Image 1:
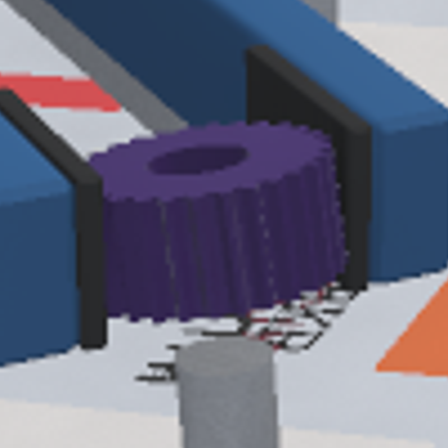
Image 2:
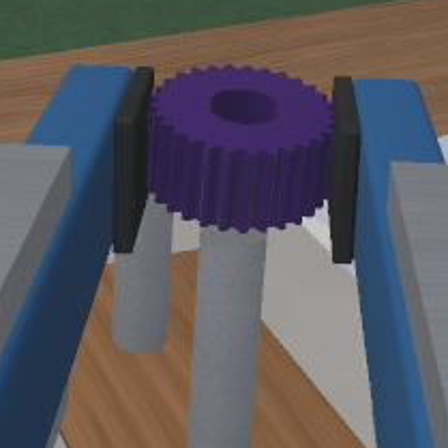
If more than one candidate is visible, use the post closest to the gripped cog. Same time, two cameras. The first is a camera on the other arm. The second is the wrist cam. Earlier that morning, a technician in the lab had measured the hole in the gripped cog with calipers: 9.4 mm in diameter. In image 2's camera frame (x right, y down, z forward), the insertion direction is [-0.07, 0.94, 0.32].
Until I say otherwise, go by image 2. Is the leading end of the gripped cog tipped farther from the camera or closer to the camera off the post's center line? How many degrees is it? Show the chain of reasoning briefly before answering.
If it were straight, the gripped cog would be seen about 64° from end-on
It's seen about 59° from end-on
Its top leans 64 - 59 = 5° closer to the camera, so its leading end points farther from the camera
=> Farther, 5 deg
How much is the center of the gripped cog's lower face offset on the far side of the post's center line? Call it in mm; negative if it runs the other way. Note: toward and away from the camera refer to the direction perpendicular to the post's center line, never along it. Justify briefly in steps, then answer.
Image 2: leading end at [236, 181], post at [233, 230]
Image 1: leading end at [215, 277], post at [224, 355]
Let g be the gap along the axis, d the offset away from image 2's camera, and s the offset to the right in image 2
s ≈ -0.1 mm
In image 2 it looks 6.4 mm out along the axis: 0.88 g + 0.47 d = 6.4
In image 1 it looks 7.2 mm out along the axis: 0.92 g - 0.37 d - 0.16 s = 7.2
Solving: g = 7.6 mm, d = -0.6 mm
=> -0.6
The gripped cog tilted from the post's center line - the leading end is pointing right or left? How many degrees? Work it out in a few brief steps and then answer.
Leading end at [236, 181]
10 mm back along its center line: [243, 115]
If it were straight, that would be at [241, 111]
The difference has a component of 2.4 px right
At about 7.75 px/mm, that's 2.4 / 7.75 = 0.3 mm
Its top leans asin(0.3 / 10) = 2° that way, so its leading end points left
=> Left, 2 deg
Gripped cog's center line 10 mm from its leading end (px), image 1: [200, 173]
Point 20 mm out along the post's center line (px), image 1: [208, 152]
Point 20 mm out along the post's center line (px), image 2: [243, 92]
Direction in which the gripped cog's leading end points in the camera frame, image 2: [-0.10, 0.91, 0.41]
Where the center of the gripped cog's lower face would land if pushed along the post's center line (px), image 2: [233, 232]
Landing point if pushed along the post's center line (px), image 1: [221, 352]
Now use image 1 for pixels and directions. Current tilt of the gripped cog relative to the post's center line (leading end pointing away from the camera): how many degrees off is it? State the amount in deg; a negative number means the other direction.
-4
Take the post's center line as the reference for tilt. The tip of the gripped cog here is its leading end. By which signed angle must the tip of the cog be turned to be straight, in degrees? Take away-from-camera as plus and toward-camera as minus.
+4°
